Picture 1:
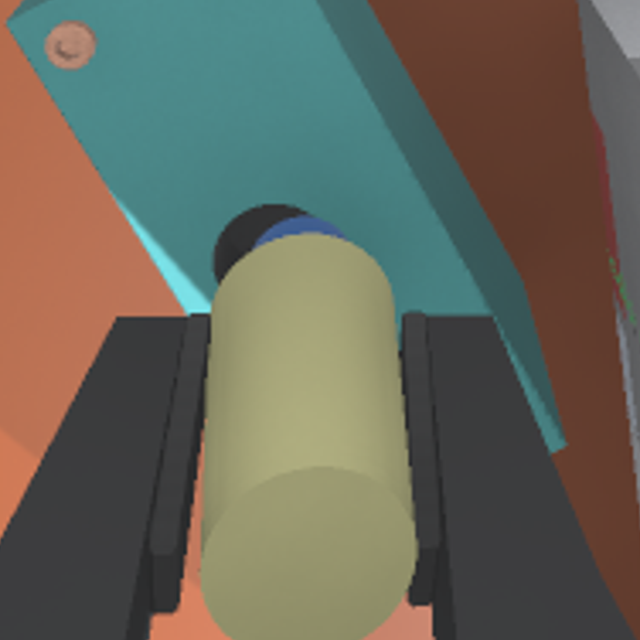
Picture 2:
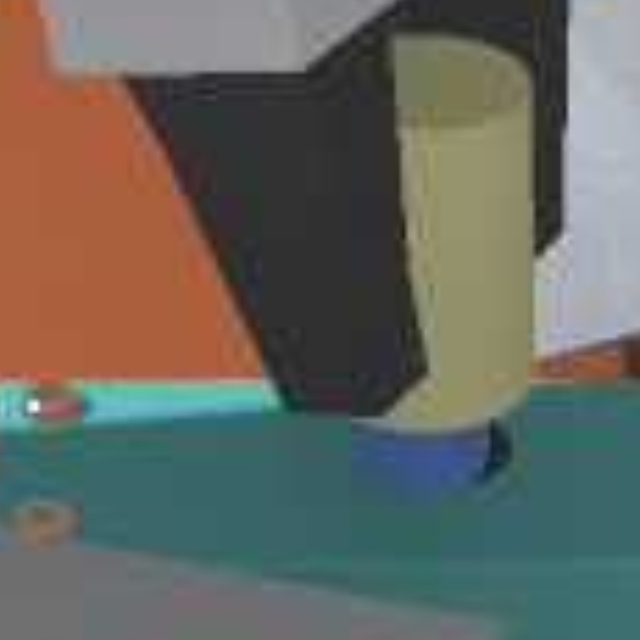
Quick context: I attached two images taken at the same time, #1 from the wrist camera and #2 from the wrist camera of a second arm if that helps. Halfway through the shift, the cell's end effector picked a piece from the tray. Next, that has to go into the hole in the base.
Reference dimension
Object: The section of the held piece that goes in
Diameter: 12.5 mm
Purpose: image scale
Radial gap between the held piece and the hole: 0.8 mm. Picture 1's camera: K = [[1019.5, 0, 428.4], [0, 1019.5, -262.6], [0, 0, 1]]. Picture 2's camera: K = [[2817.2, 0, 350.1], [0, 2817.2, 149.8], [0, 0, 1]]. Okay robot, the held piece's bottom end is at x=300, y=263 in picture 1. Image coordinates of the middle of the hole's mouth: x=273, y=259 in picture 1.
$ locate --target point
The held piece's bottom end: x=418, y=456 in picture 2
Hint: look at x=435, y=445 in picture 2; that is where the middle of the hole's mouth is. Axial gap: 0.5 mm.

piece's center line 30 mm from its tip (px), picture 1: x=307, y=478
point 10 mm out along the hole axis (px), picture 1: x=267, y=318
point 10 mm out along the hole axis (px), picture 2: x=440, y=350
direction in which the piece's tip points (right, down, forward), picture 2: [-0.01, 0.88, 0.48]
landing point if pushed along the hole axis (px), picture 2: x=418, y=460
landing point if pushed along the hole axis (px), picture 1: x=301, y=260
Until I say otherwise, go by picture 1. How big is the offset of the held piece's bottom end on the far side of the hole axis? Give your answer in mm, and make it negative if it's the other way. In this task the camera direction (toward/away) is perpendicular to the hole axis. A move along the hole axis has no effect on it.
0.0
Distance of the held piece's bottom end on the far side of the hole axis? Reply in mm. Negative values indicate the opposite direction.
0.0
